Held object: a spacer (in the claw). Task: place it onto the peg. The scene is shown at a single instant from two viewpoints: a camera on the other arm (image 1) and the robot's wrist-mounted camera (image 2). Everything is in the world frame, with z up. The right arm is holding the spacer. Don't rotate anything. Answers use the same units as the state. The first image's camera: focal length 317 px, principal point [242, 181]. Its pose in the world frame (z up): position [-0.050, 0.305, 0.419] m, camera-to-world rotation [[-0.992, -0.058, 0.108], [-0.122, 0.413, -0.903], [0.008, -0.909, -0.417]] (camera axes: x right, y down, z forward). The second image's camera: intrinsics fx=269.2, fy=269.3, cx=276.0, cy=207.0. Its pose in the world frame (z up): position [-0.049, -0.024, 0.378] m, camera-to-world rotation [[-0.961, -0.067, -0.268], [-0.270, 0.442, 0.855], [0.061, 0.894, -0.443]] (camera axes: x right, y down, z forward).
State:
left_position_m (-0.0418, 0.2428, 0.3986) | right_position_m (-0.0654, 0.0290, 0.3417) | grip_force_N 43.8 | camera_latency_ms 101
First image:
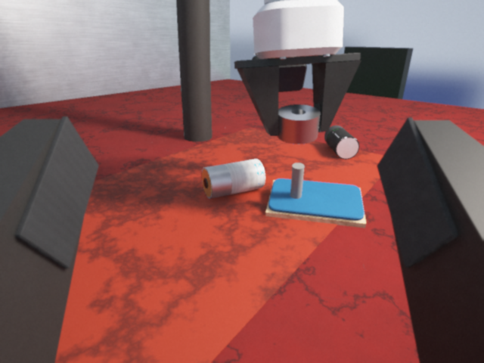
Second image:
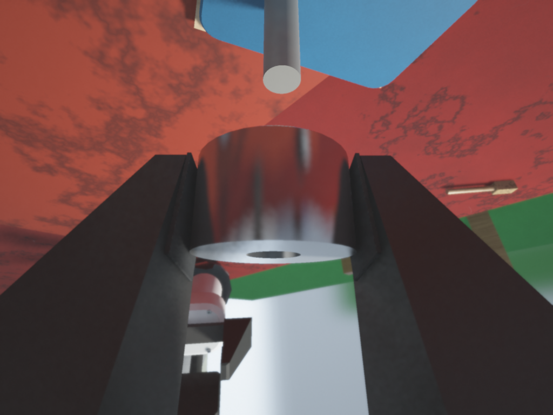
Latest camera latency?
101 ms
